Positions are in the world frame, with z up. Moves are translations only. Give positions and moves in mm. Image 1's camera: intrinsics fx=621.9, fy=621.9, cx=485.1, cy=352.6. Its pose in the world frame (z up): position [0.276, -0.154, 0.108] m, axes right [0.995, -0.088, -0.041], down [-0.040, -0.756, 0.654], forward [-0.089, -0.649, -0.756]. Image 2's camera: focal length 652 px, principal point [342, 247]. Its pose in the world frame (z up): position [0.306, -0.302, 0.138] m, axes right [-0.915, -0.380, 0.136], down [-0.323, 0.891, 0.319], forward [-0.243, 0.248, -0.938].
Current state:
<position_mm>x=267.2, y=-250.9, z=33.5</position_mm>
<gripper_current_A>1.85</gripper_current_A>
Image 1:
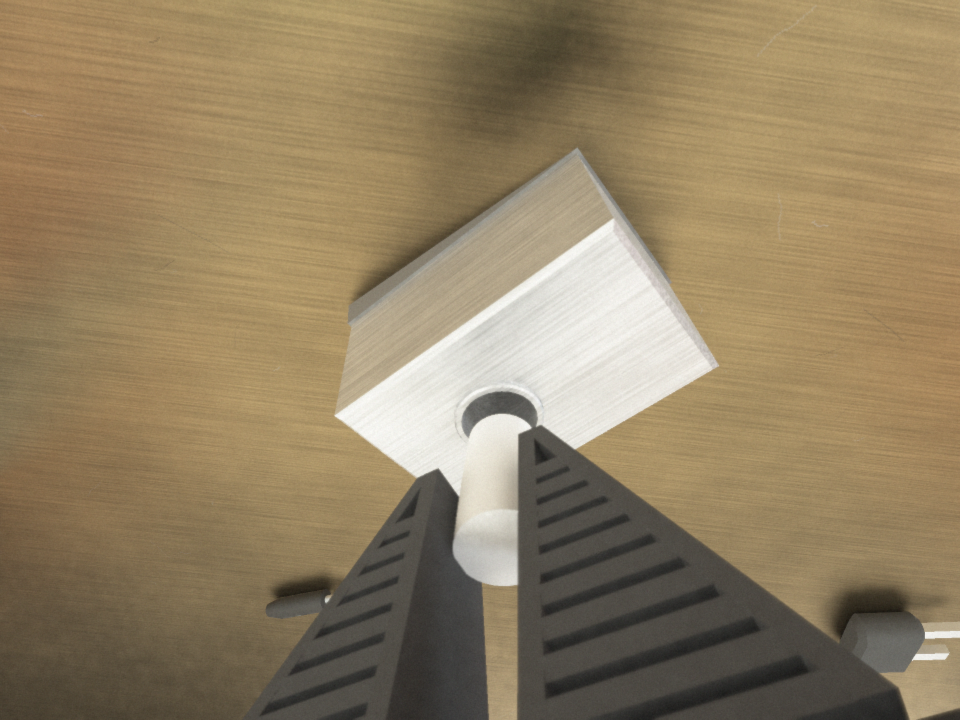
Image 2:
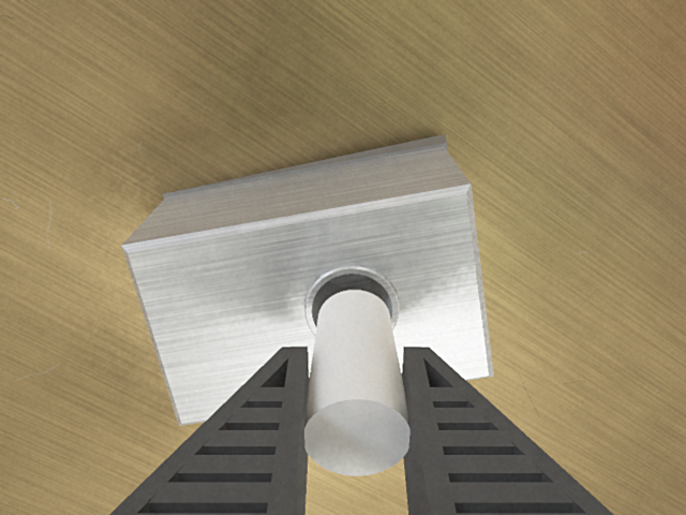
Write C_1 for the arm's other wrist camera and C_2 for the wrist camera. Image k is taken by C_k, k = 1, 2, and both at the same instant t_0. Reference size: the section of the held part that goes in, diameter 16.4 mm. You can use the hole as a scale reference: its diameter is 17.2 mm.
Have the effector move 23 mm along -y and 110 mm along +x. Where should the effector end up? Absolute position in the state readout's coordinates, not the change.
x=377.2, y=-273.9, z=33.5
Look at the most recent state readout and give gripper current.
1.85 A
